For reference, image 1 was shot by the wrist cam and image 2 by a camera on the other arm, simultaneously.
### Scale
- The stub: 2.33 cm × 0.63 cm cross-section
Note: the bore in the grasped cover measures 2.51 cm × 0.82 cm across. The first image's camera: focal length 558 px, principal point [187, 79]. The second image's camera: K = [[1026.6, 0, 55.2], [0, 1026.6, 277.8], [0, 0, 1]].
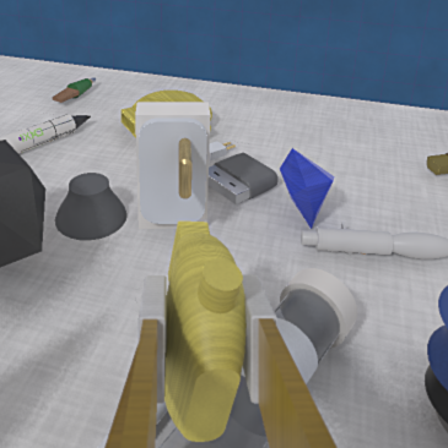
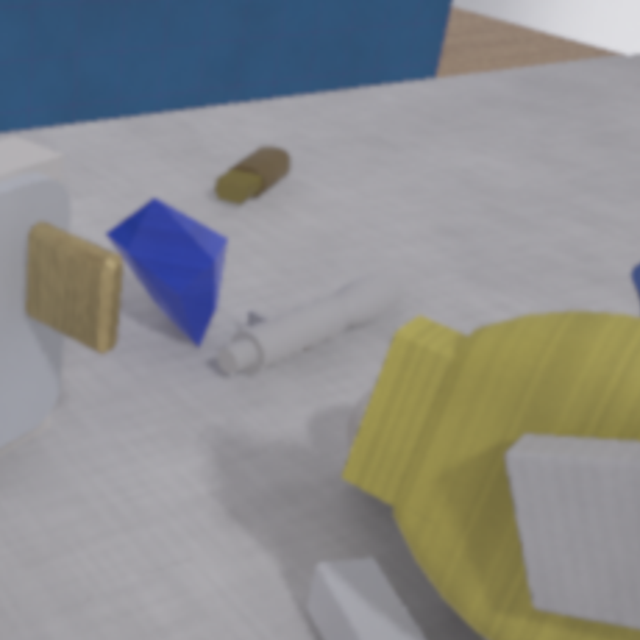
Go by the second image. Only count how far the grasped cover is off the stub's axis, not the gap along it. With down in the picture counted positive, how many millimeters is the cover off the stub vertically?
-6 mm

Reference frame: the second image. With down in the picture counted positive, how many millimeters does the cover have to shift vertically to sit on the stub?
6 mm

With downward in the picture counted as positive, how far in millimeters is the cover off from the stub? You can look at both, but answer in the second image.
-6 mm

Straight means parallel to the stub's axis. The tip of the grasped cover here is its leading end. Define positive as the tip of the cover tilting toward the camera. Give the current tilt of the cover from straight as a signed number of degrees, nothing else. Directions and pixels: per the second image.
7

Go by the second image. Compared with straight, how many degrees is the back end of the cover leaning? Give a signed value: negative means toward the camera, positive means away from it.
+7°

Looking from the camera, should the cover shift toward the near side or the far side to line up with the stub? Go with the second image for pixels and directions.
Far side

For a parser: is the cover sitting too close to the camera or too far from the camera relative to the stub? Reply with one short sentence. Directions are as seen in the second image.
It is too close to the camera.

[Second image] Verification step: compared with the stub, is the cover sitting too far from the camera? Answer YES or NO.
NO
